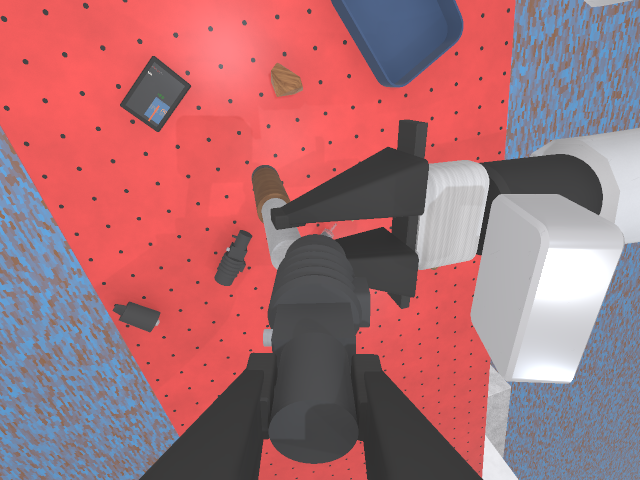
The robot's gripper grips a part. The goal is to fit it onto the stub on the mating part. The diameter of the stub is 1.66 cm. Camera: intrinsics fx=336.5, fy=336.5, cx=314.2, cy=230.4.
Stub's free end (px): (289, 256)
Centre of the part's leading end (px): (315, 262)
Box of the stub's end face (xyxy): [270, 239, 307, 272]
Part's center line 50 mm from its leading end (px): (314, 337)
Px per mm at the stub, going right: 2.2
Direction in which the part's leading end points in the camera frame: [0.01, -0.36, 0.93]
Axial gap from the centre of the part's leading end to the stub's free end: 6 mm
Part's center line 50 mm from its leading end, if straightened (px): (349, 339)
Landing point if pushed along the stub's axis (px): (312, 256)

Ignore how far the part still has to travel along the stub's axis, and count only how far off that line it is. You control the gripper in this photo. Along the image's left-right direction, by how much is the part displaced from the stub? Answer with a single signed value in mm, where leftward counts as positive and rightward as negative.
-10 mm

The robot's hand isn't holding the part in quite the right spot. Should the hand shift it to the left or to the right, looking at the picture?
It should shift it to the left.

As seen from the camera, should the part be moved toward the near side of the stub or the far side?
near

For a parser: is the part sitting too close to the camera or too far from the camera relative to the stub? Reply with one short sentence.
It is too far from the camera.

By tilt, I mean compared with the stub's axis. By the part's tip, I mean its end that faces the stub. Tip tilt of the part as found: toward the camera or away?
As found, the tip is tilted 6.0° away from the camera.

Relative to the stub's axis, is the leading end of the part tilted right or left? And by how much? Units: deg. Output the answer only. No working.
Right, 11.2 deg

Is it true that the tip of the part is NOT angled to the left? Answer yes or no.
yes
